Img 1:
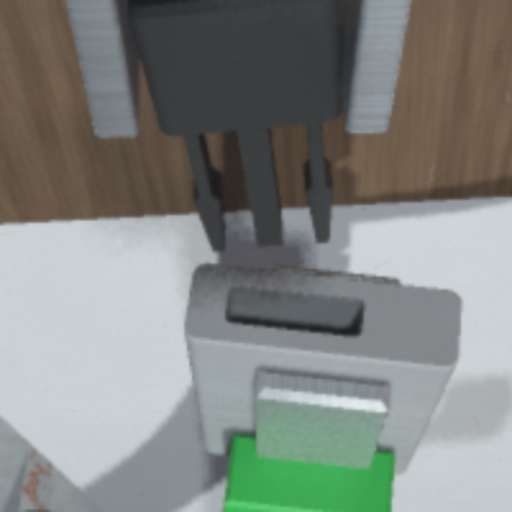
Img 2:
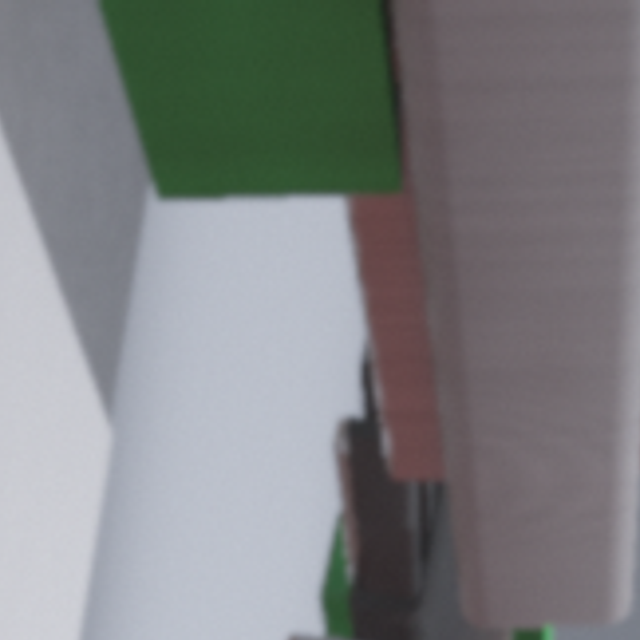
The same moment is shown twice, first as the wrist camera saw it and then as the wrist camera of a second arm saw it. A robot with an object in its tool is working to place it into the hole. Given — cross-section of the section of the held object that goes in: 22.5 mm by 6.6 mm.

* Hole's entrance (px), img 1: (295, 310)
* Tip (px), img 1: (270, 232)
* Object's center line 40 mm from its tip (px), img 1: (241, 51)
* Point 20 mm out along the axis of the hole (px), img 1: (299, 249)
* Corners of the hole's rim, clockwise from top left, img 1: (229, 283), (365, 298), (361, 338), (223, 322)
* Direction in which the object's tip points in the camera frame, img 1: [0.08, 0.42, 0.90]
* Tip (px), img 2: (395, 352)
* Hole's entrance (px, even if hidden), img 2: (536, 383)
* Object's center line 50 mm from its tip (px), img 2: (408, 607)
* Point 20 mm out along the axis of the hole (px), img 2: (540, 520)
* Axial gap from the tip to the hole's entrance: 1.4 mm
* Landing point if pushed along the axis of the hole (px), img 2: (394, 341)
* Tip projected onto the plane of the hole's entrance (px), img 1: (270, 236)

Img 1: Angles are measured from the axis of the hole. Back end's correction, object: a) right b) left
a

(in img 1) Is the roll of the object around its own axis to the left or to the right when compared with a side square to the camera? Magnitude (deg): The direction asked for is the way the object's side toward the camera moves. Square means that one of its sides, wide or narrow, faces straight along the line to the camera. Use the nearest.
Left, 5°

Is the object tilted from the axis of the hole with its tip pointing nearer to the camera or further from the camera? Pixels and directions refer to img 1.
Nearer

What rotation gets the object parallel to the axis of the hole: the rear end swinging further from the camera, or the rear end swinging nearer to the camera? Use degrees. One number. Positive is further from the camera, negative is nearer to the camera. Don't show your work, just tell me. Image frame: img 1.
-5

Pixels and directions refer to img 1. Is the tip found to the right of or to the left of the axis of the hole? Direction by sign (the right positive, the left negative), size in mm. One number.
-4.8

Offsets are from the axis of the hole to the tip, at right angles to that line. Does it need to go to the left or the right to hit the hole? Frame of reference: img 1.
right

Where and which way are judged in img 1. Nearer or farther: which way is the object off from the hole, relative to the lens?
Farther

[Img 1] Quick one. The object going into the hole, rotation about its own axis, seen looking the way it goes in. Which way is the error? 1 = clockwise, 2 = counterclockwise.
2

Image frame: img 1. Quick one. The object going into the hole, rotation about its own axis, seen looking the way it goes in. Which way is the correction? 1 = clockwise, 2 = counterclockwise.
1

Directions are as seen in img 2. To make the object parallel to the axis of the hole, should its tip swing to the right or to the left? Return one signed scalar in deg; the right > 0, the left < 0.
-4

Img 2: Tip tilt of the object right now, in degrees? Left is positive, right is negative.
-4°
